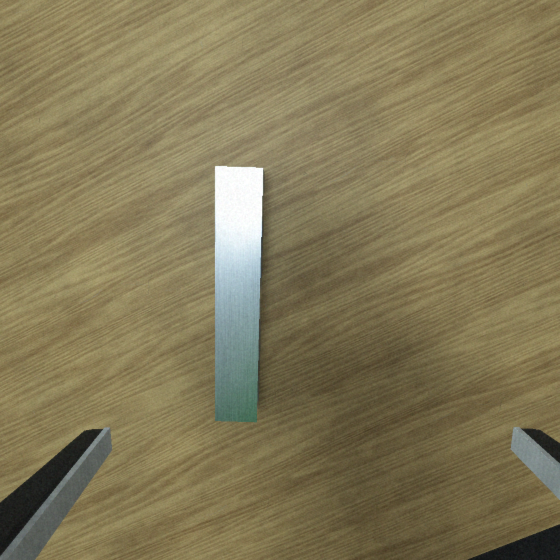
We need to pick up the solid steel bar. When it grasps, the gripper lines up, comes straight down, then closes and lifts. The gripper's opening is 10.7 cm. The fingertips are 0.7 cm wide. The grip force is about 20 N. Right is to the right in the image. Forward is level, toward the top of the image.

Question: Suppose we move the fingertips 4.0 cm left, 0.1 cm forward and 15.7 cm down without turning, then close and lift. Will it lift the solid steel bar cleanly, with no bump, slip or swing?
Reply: Yes

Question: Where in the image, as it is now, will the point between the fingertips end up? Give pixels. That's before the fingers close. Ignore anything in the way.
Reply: (234, 298)

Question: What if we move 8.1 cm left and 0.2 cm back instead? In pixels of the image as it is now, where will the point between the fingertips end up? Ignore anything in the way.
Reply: (10, 445)

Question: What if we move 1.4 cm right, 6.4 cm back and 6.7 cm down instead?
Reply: (326, 471)
